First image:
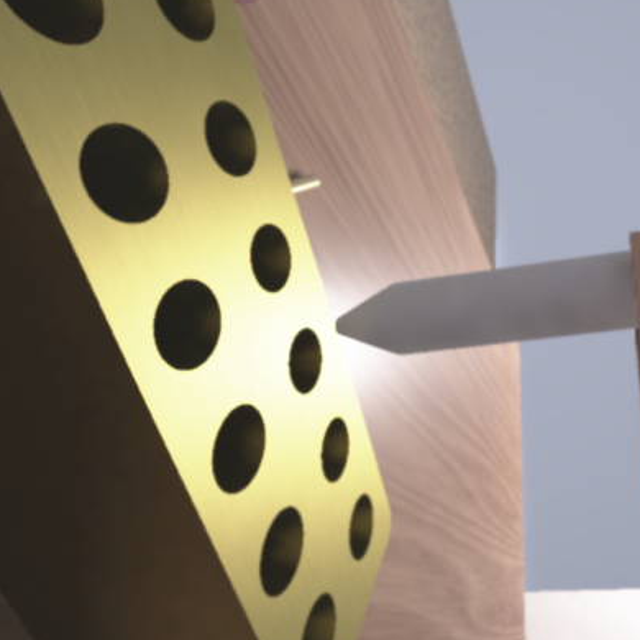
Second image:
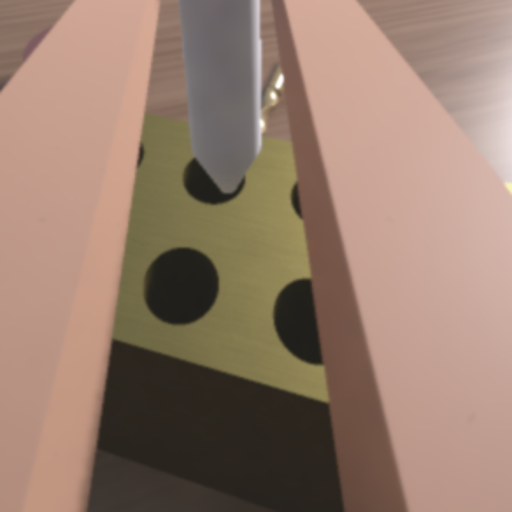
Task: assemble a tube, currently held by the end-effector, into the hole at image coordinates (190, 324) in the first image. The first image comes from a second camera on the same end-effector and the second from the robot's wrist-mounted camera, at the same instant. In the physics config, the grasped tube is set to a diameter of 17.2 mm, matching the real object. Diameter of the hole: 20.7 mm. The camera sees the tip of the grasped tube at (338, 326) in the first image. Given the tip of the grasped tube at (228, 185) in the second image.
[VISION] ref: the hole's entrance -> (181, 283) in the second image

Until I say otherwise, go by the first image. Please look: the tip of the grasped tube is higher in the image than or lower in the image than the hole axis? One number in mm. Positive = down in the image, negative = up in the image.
+3.8
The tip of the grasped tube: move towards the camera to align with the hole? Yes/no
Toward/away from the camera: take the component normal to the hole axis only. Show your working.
The first image: leading end at (338, 326), hole at (190, 324)
The second image: leading end at (228, 185), hole at (181, 283)
Let g be the gap along the axis, d the offset away from the first image's camera, and s the offset downward in the first image
s ≈ 3.8 mm
In the first image it looks 30.7 mm out along the axis: 0.76 g + 0.64 d - 0.01 s = 30.7
In the second image it looks 13.3 mm across the axis (right is positive): 0.76 d + 0.65 s = 13.3
Solving: g = 28.4 mm, d = 14.3 mm
So: Yes
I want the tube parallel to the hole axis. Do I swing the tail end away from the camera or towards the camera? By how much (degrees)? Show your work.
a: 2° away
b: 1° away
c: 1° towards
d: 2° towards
If it were straight, the tube would be seen about 63° from end-on
It's seen about 61° from end-on
Its tail end leans 63 - 61 = 2° towards the camera, so its leading end points away from the camera
So: a
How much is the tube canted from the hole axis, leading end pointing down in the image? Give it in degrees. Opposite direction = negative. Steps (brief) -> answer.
Leading end at (338, 326)
50 mm back along its center line: (540, 300)
If it were straight, that would be at (542, 307)
The difference has a component of 6.9 px up in the image
At about 4.41 px/mm, that's 6.9 / 4.41 = 1.6 mm
Its tail end leans asin(1.6 / 50) = 2° that way, so its leading end points down in the image
So: +2
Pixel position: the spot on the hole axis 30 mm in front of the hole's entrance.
(315, 311)
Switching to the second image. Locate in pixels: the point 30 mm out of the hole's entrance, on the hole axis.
(177, 207)
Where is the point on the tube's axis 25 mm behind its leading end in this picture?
(224, 113)
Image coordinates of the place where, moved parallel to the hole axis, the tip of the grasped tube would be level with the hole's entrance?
(227, 255)
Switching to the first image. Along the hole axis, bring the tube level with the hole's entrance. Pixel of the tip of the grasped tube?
(233, 336)
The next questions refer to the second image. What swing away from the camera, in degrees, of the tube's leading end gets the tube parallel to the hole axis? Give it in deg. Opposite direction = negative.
0
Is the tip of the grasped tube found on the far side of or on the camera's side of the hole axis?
Far side
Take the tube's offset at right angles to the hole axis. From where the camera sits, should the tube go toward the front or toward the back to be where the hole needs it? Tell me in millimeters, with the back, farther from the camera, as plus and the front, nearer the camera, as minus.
-7.4 mm
